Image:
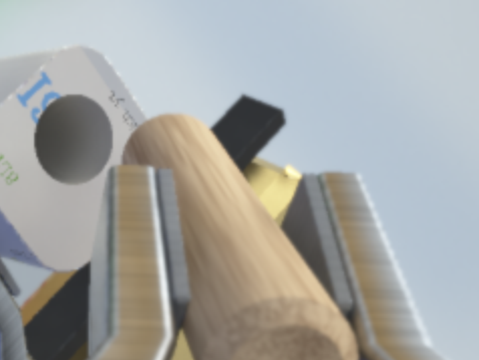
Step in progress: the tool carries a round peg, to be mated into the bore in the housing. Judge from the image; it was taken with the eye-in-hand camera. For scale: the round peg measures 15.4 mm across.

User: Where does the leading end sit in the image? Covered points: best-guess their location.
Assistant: [167, 155]

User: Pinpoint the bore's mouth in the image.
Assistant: [74, 139]

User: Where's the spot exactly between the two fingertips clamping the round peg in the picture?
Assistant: [219, 221]

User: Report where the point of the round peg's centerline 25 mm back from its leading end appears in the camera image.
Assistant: [199, 215]

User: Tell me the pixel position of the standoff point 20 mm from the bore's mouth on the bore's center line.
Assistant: [139, 140]

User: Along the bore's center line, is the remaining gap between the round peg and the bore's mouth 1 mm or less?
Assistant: no

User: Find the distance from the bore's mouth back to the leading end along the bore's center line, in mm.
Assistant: 16.9

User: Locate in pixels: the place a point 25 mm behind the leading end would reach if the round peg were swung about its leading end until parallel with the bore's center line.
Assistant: [276, 159]

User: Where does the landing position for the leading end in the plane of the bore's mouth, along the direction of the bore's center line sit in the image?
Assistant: [111, 153]

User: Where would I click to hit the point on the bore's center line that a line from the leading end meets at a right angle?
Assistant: [128, 140]

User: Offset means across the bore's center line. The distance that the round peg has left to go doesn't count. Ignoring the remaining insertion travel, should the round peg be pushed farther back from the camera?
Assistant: No.

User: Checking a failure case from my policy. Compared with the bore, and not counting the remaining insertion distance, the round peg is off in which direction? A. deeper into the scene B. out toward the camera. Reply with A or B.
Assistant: A

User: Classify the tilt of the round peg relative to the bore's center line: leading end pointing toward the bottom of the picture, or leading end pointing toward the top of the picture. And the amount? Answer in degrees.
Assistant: 18 degrees up

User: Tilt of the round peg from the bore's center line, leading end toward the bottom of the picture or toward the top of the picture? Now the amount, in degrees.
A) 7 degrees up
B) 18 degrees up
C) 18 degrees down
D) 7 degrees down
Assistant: B

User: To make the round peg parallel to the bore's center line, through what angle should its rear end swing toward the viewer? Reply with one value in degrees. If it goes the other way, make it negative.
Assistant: -24

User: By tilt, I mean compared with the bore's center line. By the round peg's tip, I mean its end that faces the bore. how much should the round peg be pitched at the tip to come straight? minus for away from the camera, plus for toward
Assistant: +24°

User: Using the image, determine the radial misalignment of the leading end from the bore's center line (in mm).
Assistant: 7.9
